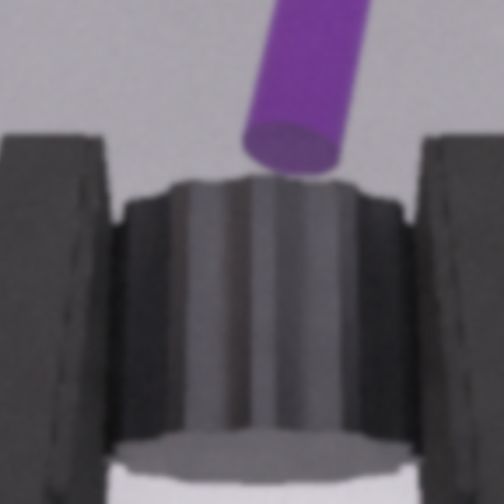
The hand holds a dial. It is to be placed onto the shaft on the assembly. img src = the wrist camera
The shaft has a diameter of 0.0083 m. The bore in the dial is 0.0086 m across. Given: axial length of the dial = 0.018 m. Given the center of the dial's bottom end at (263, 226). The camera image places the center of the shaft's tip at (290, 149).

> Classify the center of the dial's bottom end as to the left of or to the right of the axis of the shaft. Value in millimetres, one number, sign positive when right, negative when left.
-0.8

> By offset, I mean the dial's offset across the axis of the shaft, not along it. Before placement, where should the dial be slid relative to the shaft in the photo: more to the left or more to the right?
It should be slid more to the right.

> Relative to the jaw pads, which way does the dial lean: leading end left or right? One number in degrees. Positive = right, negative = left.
0

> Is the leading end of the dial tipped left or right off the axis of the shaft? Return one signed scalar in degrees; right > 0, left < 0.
-12

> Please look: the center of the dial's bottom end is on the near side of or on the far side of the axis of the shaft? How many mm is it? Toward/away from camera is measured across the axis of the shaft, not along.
near side, 4.6 mm

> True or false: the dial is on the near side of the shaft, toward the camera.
True

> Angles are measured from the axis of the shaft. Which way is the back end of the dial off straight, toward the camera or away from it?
Away from the camera, by 9°.

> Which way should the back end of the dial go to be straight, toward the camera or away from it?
Toward the camera, by 9°.
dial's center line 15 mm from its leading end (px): (263, 424)
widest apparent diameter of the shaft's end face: 102 px
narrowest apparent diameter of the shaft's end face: 53 px
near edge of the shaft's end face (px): (296, 123)
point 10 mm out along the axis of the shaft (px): (267, 257)
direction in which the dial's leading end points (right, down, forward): [0.00, -0.93, 0.37]
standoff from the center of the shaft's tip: 9.9 mm
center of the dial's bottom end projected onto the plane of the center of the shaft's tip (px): (287, 118)
